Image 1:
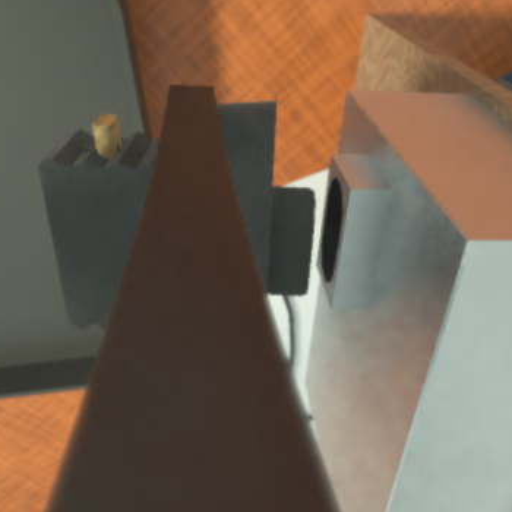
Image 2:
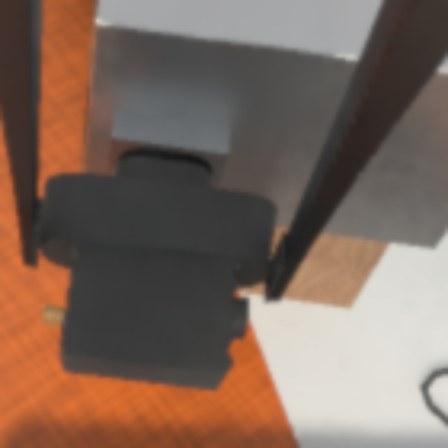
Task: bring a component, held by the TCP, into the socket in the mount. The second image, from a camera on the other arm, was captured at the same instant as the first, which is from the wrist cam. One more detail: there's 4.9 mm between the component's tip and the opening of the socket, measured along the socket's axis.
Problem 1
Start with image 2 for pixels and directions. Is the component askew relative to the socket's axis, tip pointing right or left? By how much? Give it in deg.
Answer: 1.1° left
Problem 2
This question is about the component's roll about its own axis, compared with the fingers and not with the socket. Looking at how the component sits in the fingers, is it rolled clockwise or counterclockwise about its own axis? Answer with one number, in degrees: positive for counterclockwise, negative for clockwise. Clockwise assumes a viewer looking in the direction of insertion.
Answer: -0.1
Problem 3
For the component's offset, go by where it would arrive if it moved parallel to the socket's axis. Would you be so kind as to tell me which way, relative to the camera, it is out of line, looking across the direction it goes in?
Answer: Toward the camera
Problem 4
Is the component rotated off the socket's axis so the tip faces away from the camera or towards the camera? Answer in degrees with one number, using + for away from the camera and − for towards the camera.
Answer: -8.1
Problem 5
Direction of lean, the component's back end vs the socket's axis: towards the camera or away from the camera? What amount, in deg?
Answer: 8.1° away
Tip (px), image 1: [310, 243]
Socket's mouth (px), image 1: [331, 231]
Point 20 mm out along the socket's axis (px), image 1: [221, 231]
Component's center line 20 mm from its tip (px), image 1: [194, 237]
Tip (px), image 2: [162, 171]
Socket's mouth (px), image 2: [165, 166]
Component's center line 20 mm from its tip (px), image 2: [153, 263]
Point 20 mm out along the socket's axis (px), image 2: [155, 249]
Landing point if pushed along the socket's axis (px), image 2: [165, 151]
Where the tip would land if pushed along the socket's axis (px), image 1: [338, 243]
